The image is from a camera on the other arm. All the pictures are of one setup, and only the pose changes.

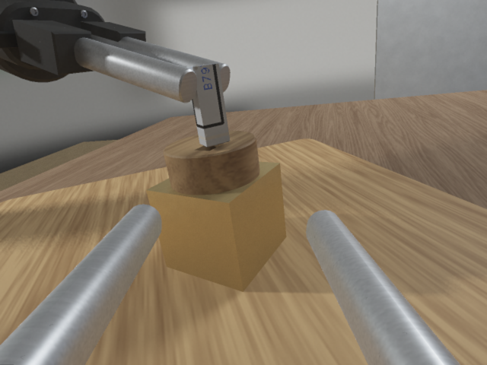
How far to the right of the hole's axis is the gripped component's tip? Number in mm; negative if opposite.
3
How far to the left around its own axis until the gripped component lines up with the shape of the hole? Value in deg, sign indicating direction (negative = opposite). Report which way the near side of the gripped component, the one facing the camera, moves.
-30
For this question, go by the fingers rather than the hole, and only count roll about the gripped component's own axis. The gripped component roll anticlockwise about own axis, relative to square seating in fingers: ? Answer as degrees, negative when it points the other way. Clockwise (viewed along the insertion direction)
-30
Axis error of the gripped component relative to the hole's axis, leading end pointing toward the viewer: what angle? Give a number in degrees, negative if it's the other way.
0
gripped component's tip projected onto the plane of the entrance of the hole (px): (215, 146)
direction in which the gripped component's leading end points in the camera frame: [0.13, 0.92, 0.37]

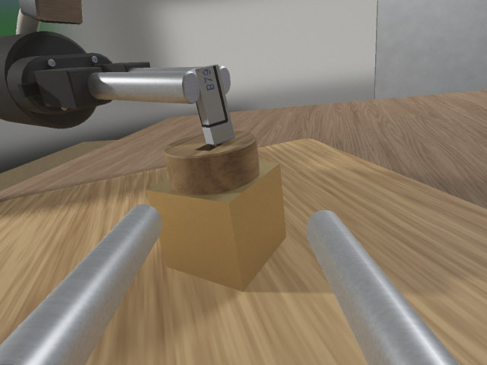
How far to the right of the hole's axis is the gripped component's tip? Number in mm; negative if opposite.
7
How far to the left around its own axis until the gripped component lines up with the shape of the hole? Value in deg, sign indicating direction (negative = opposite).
-26
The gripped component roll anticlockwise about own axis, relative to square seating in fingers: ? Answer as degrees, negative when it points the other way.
-26
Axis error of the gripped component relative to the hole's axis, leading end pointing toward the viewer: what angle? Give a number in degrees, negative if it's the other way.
4
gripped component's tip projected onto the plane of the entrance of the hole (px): (221, 142)
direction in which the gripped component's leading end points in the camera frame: [0.21, 0.92, 0.32]

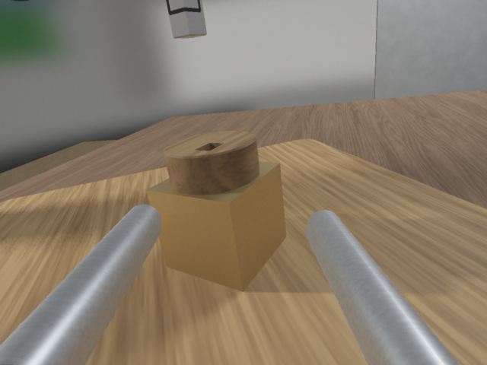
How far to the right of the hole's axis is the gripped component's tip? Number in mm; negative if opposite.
0
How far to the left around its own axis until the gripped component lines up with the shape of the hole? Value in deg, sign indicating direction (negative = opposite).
0
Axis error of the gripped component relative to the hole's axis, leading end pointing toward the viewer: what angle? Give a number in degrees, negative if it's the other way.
0
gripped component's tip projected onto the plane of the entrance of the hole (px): (209, 146)
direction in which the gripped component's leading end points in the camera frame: [0.13, 0.92, 0.37]

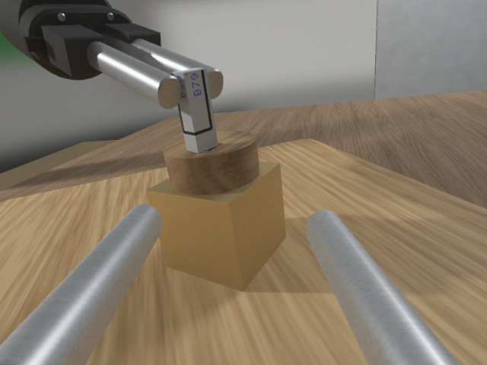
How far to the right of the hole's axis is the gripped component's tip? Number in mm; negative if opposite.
-4
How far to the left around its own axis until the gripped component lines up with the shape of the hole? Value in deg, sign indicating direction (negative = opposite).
-14
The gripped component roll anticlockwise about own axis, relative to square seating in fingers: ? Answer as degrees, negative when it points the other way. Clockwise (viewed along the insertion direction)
0
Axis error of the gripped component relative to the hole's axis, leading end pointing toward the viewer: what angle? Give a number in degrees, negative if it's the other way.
-3
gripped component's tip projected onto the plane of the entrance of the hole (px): (202, 149)
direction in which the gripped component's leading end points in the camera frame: [0.11, 0.90, 0.42]

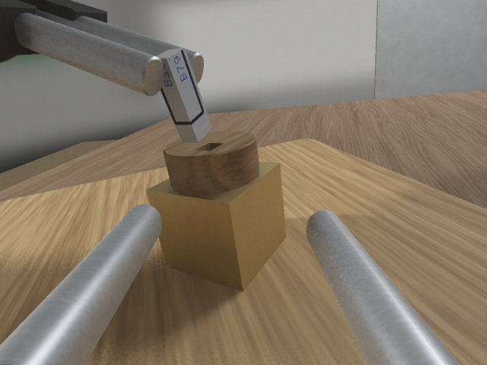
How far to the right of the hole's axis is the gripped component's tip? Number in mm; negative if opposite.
-5
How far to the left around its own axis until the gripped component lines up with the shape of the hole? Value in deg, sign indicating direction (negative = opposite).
3
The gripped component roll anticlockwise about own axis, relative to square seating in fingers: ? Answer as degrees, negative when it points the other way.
-2
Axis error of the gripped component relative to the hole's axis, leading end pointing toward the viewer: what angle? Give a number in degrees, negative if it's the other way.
-12
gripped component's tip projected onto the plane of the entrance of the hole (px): (201, 154)
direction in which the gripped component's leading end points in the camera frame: [0.24, 0.79, 0.57]

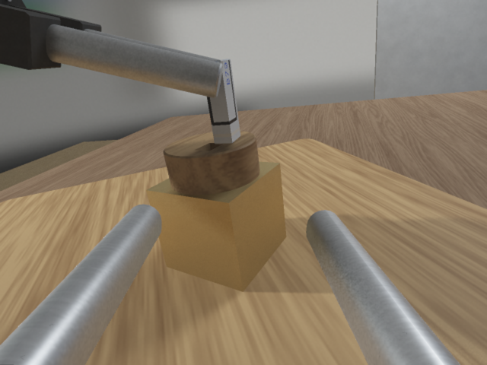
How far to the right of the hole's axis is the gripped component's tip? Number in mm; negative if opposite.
11
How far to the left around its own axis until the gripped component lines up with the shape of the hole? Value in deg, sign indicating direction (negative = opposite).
14
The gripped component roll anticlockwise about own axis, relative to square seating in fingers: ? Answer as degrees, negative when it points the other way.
-15
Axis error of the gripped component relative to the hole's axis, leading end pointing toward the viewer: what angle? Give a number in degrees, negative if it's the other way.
0
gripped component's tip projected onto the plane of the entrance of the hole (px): (228, 146)
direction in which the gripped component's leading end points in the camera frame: [0.13, 0.92, 0.37]

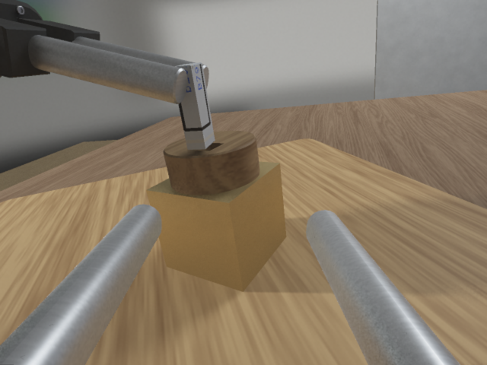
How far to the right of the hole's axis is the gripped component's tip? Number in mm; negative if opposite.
-4
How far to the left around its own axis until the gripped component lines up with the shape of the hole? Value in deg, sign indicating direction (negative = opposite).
16
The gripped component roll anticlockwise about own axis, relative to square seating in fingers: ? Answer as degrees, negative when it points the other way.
0
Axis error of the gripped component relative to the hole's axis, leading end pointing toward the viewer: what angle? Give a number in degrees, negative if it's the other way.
-2
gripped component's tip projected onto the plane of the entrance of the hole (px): (202, 151)
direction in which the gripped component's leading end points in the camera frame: [0.12, 0.90, 0.41]

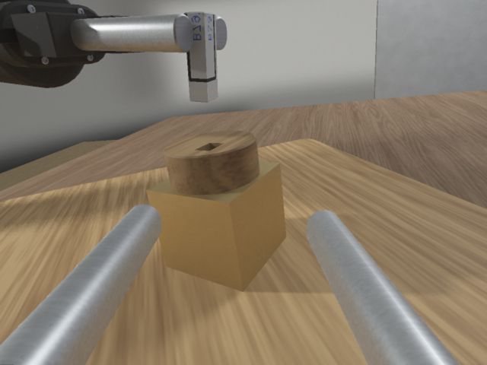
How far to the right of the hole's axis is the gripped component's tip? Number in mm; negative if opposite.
2
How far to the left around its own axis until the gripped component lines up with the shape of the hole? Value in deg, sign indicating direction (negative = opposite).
14
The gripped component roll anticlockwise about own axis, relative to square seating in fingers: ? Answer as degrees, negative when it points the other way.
14
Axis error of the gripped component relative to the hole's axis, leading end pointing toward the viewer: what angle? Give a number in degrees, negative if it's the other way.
-5
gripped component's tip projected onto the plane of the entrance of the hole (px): (212, 145)
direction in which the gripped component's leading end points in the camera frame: [-0.01, 0.90, 0.44]
